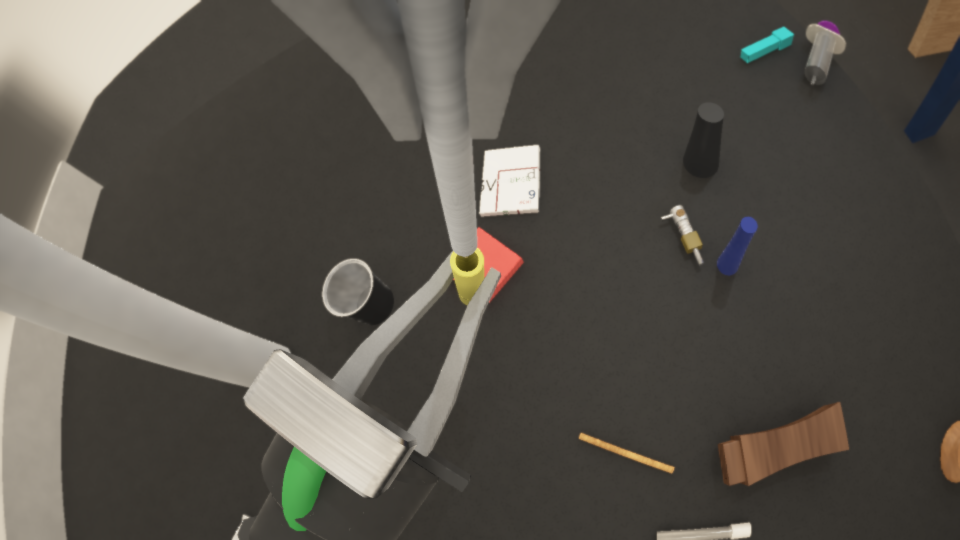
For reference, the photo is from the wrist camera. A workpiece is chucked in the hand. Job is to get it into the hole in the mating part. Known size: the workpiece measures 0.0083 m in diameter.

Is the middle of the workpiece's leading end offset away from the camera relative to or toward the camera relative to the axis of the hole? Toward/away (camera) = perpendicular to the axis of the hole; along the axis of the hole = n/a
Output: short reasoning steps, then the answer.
Leading end at (466, 257), hole at (467, 260)
Gap along the axis ≈ 12.0 mm
Pushed straight in, it lands at (467, 266)
Its miss has a component of 6.4 px toward the camera
Scale that way ≈ 2.57 px/mm
Offset = 6.4 / 2.57 = 2.5 mm
Answer: Toward
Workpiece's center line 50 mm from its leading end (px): (457, 193)
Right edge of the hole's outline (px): (478, 258)
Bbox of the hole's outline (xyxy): [455, 249, 478, 271]
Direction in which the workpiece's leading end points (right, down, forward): [0.01, 0.27, 0.96]
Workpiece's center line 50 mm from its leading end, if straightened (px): (457, 193)
